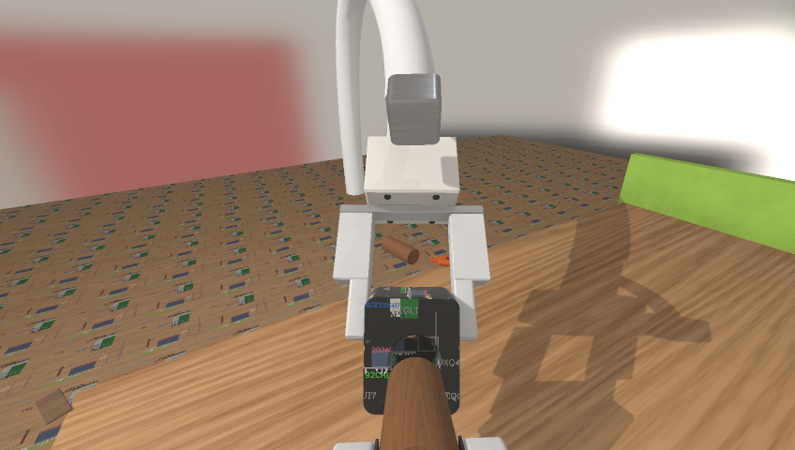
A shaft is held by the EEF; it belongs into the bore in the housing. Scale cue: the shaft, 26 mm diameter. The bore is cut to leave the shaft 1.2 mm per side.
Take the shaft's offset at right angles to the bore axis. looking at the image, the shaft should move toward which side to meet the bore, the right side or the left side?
the right side
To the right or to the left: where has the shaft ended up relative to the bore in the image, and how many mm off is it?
To the left, 0.9 mm
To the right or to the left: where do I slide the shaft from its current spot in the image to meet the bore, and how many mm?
To the right, 0.9 mm
